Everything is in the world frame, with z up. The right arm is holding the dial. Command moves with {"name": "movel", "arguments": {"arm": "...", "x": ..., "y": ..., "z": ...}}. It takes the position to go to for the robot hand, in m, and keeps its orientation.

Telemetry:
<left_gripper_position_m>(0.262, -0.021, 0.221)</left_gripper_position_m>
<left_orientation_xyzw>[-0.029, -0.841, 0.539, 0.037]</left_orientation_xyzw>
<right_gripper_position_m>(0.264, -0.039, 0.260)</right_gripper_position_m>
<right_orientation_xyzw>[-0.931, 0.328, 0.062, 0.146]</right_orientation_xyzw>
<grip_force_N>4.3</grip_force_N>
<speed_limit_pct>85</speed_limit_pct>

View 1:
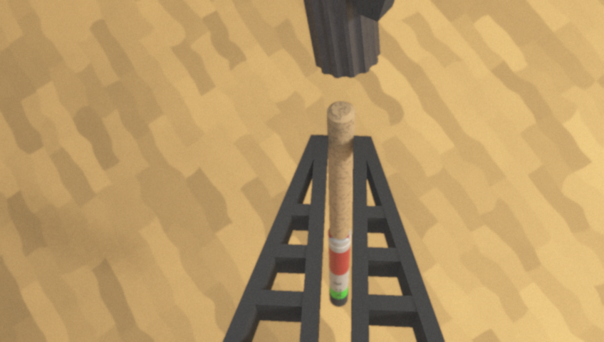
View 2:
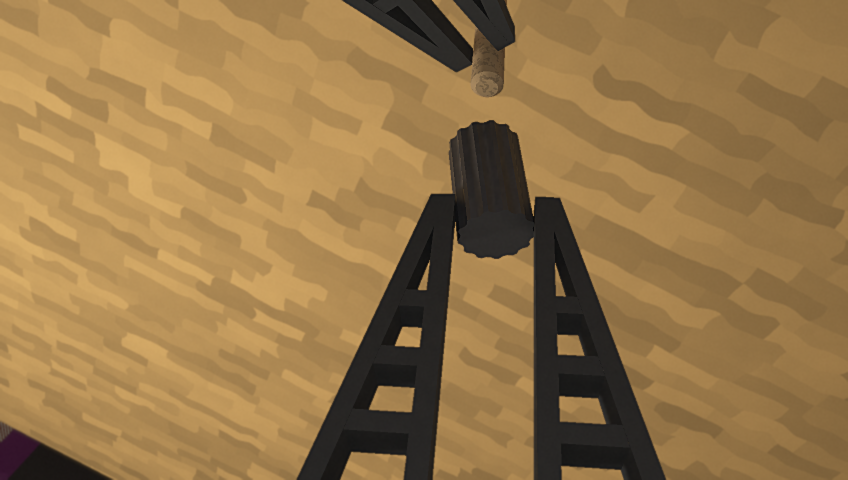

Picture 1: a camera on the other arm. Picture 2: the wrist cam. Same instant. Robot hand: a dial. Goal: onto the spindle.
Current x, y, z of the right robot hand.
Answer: (0.264, -0.039, 0.260)
